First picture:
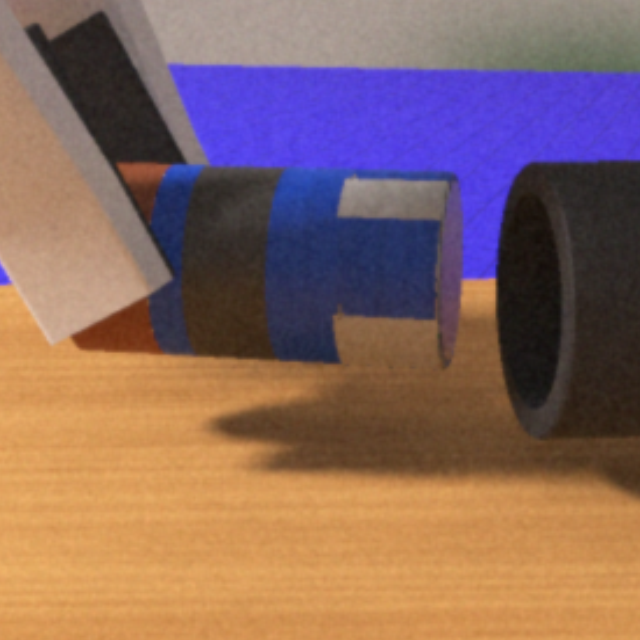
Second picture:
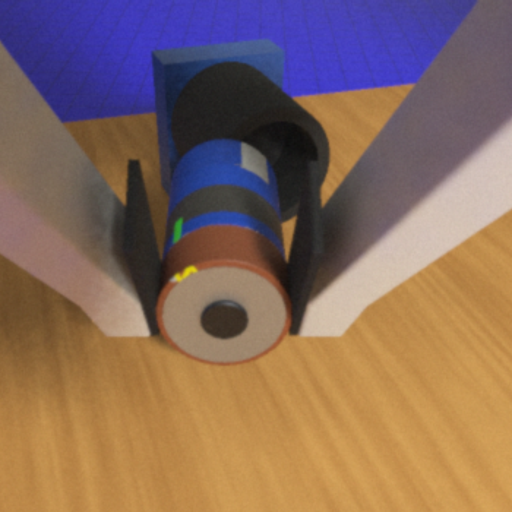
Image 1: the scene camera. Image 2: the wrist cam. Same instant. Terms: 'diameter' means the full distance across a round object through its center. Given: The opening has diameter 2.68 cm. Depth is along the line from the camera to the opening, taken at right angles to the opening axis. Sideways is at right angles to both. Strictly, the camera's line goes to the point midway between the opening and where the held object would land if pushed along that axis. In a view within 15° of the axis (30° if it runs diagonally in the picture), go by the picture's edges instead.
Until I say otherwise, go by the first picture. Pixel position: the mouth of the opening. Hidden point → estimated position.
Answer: [530, 301]
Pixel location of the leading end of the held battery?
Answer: [452, 270]
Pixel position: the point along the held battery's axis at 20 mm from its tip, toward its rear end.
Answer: [301, 265]
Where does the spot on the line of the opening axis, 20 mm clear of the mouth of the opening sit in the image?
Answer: [368, 304]
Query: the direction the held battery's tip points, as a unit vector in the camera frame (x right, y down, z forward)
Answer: [0.96, 0.04, -0.27]
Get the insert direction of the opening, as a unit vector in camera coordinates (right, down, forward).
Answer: [1.00, -0.02, 0.07]
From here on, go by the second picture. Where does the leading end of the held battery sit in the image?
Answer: [224, 188]
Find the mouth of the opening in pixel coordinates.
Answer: [272, 171]
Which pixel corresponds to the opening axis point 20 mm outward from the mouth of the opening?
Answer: [305, 208]
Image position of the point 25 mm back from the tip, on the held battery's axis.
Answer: [224, 244]
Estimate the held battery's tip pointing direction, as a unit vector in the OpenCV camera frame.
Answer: [-0.03, -0.68, 0.74]
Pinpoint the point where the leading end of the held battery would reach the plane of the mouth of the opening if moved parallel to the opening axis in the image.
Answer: [215, 178]
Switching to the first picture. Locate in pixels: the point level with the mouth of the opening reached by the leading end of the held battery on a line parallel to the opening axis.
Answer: [497, 269]
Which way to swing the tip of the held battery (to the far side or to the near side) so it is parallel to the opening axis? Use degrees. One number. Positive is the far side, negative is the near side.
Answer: 20
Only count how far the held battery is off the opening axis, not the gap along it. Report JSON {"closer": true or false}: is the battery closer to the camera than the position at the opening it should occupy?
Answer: {"closer": false}
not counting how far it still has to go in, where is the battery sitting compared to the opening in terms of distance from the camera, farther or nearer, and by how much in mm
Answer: farther, 15.2 mm
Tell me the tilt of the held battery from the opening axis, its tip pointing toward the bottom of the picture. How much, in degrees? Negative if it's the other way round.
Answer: 4
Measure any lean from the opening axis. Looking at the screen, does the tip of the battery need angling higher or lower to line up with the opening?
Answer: Higher
